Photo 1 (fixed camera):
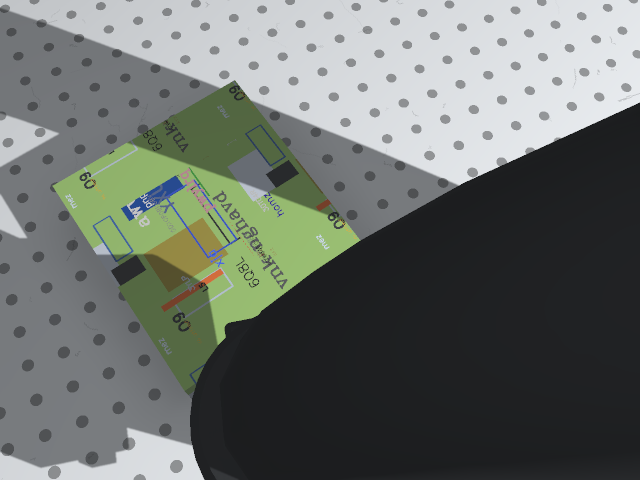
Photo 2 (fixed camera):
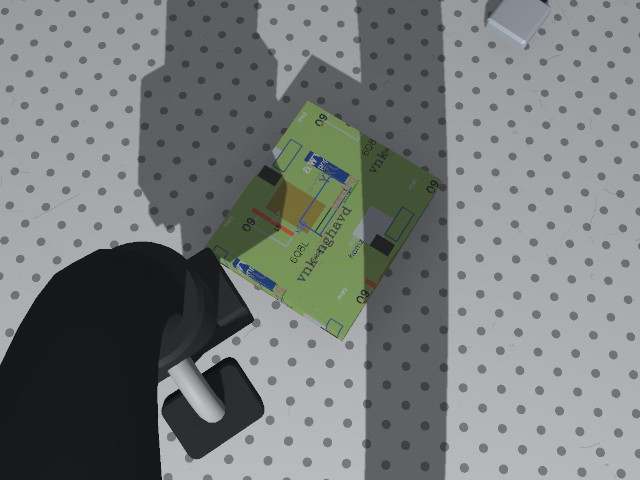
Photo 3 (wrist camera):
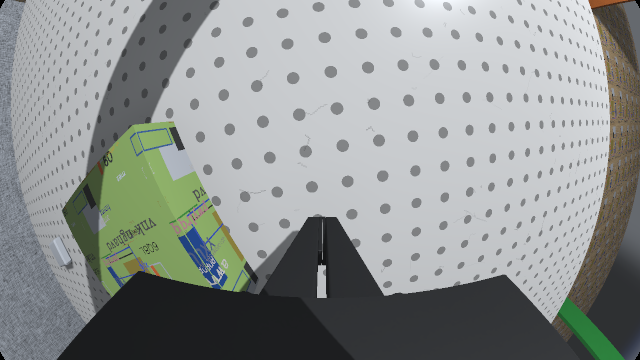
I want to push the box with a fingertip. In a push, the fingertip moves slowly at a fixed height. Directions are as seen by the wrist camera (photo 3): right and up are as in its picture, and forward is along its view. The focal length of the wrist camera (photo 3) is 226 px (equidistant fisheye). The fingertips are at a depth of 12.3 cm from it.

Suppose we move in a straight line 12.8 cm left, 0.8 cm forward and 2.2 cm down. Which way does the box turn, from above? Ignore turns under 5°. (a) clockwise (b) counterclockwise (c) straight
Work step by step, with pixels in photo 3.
The push goes from (322, 223) to (149, 241).
In photo 3, it goes mostly left.
The center of mass is at (139, 246). Projected to the push's height, it's at (143, 242).
The push's line passes through the center of mass.
Pushing left, through the center of mass, slides it with almost no turn.
Answer: c
